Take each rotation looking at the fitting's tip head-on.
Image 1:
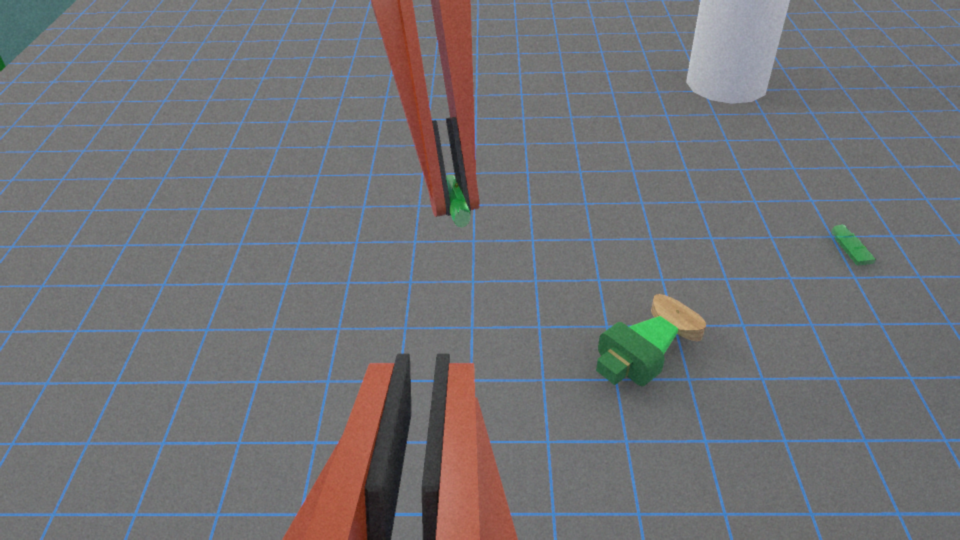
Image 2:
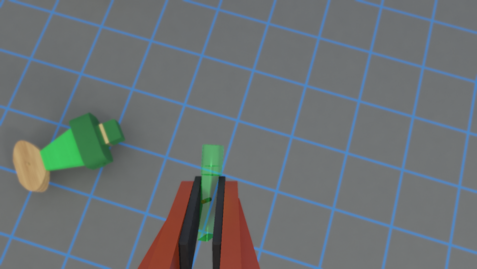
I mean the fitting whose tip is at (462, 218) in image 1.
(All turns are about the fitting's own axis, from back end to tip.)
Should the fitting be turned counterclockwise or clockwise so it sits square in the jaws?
Counterclockwise
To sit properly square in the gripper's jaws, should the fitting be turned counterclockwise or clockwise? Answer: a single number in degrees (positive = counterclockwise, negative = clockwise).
14
